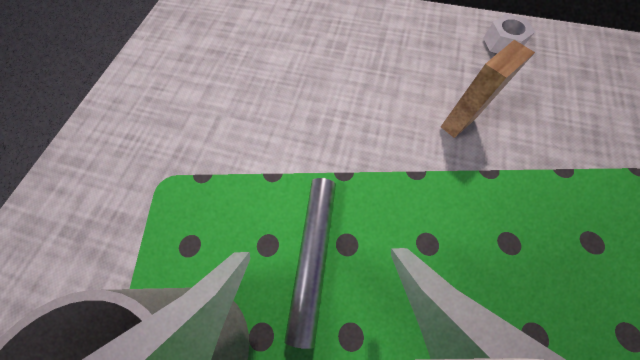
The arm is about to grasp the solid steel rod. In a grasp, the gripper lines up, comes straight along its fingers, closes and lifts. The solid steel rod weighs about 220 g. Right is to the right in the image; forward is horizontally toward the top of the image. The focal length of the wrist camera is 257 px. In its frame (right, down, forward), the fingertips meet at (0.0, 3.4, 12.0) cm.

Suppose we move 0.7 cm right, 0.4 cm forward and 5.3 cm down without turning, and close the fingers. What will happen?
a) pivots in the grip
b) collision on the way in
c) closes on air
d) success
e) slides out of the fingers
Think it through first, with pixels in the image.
Open fingertips: (282, 257) and (382, 255)
Their height above the table: 1.1 cm
Way in: clear.
The fingers overlap it by 1.0 cm from their tips.
Width at the pads: 1.7 cm
Once gripped, the pads press on it about 10° from head-on.
Weight: about 220 g
Center of mass: (312, 254)
The pads can hold that.
Answer: d
